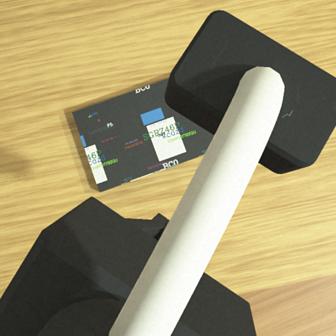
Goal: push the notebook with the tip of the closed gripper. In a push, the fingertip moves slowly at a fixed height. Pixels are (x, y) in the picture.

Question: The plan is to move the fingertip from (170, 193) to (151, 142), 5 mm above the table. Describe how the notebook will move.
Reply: It slides along with almost no turn.

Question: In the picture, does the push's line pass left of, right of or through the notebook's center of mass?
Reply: Through it
